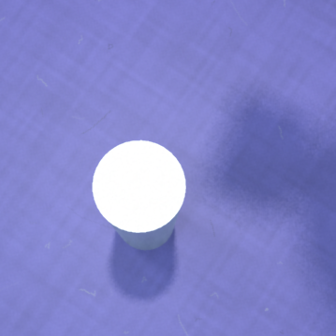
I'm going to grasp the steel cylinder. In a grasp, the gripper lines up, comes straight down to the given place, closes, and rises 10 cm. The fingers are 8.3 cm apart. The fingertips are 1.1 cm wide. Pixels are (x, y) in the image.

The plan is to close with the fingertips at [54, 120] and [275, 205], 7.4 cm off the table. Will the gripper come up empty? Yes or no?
Yes
